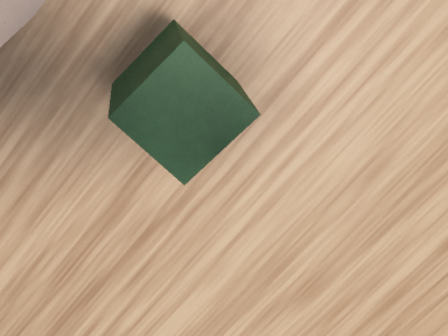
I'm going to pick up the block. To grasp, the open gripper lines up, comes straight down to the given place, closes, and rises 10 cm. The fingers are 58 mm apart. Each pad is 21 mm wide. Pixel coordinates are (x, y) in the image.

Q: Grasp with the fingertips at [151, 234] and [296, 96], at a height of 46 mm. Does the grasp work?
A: No.
